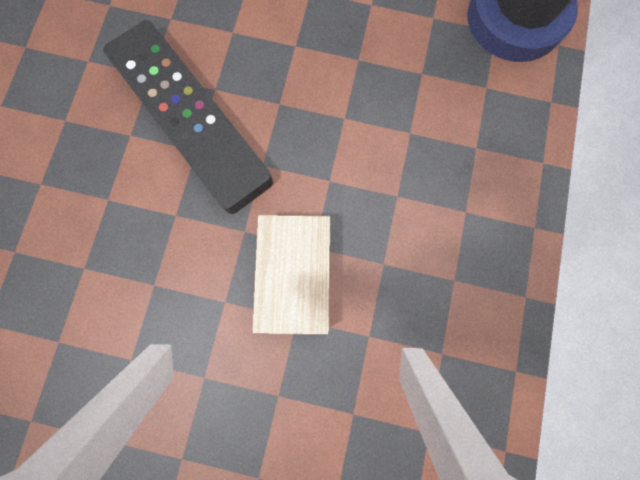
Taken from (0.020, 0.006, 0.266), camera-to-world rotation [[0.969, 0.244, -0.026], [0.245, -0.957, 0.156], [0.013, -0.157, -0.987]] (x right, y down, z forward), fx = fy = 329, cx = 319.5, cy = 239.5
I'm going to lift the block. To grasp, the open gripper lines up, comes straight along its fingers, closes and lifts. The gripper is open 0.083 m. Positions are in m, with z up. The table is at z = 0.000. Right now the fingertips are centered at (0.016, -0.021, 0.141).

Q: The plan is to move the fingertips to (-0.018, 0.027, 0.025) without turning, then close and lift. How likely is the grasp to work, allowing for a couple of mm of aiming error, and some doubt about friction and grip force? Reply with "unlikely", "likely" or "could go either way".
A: could go either way

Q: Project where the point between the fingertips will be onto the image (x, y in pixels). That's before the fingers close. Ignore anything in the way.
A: (273, 252)

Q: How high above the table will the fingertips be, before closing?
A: 0.025 m
